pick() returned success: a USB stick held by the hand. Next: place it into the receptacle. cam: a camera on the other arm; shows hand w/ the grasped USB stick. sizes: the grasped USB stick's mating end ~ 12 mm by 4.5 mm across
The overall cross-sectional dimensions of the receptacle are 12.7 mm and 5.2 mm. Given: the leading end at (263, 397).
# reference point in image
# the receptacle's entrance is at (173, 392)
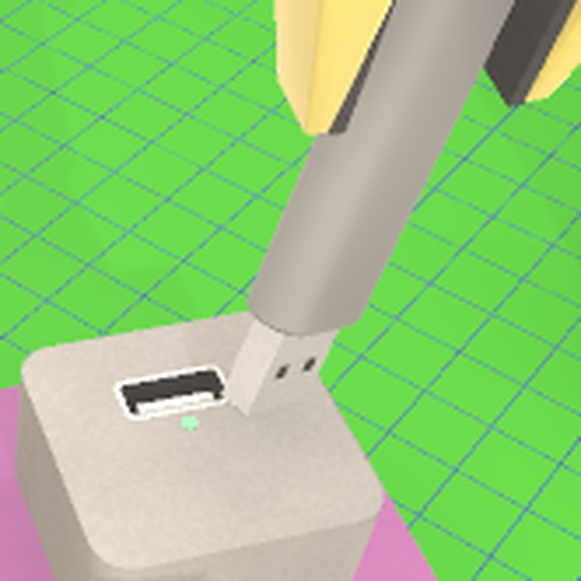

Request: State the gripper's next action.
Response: Tilt the USB stick's back end 9° left and 17° toward the camera, pivoting on its leading end. Turn it 23° clockwise, as seen from its back end. Shift the USB stick 11 mm left. Then push it straight in.

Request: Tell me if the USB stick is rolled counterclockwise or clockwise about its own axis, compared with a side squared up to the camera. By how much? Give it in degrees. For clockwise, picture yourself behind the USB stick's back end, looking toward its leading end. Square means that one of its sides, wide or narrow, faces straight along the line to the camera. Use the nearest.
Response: clockwise, 29°

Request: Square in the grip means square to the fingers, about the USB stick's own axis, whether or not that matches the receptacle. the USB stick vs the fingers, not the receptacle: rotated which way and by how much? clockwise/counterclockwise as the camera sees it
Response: counterclockwise, 24°

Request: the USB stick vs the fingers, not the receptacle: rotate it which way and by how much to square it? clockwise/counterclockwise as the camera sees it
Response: clockwise, 24°
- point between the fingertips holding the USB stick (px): (410, 94)
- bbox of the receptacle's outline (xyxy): [118, 368, 229, 416]
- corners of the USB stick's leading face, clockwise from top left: (218, 396), (280, 378), (307, 398), (246, 417)
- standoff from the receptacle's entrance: 2 mm
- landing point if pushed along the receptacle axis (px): (260, 409)
